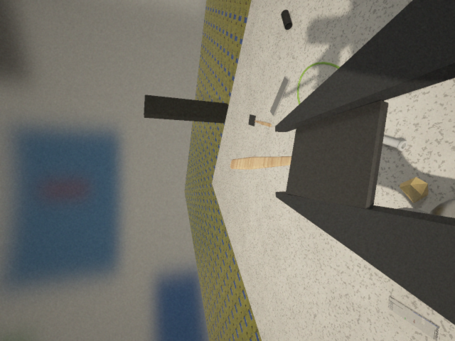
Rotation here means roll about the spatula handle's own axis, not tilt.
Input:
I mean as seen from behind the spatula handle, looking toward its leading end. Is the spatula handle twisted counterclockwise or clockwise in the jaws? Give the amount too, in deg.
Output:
11° clockwise

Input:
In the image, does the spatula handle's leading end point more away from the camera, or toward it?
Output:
Away

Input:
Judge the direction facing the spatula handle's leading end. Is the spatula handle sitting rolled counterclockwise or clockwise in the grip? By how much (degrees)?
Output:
11° counterclockwise
